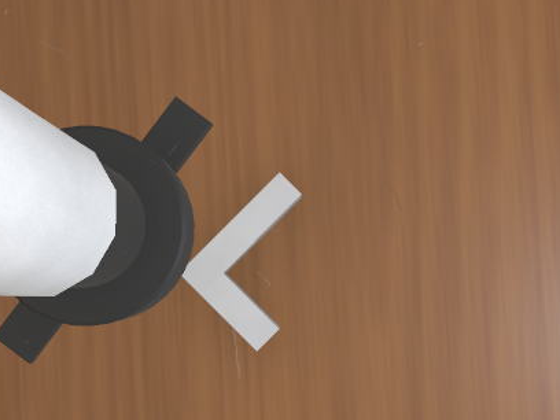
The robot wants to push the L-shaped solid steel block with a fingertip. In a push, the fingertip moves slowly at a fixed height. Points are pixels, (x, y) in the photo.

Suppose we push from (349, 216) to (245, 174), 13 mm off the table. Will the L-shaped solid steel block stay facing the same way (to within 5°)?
No
